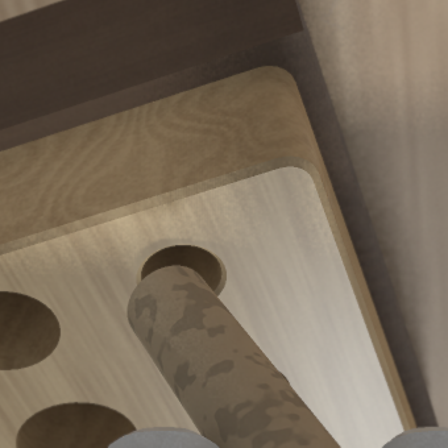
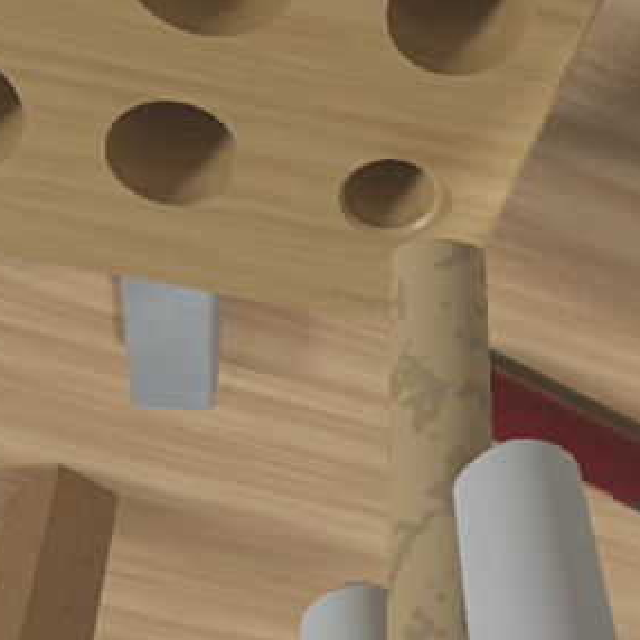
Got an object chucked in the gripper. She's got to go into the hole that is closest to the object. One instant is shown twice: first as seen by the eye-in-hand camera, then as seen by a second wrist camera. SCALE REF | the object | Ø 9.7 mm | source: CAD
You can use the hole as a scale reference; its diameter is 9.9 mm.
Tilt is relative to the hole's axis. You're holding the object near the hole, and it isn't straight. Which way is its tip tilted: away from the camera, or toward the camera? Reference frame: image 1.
away
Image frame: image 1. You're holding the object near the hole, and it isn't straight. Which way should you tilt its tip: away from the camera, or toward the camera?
toward
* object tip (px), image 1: (167, 303)
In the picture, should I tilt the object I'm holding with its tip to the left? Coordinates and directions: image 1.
No
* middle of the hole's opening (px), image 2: (389, 198)
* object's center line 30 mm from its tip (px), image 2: (441, 567)
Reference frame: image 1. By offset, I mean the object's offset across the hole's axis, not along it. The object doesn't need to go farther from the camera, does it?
Yes, it does.
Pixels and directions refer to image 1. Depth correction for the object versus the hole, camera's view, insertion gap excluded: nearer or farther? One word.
farther
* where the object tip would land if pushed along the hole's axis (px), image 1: (164, 253)
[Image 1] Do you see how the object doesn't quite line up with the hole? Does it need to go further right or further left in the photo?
It needs to go further right.
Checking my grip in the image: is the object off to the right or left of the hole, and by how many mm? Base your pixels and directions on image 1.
Left, 2 mm
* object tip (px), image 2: (437, 258)
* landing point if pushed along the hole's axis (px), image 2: (432, 203)
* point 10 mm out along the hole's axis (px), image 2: (393, 264)
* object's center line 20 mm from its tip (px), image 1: (243, 407)
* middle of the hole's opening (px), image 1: (181, 278)
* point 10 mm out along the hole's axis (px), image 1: (186, 339)
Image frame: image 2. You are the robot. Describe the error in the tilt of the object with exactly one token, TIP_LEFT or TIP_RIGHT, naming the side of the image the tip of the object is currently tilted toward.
TIP_RIGHT
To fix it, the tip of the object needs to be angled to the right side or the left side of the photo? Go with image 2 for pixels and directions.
It needs to be angled to the left side.
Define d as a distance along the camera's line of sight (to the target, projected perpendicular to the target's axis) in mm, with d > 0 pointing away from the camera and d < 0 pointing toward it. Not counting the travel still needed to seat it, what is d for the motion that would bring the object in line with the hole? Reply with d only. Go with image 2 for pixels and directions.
-1
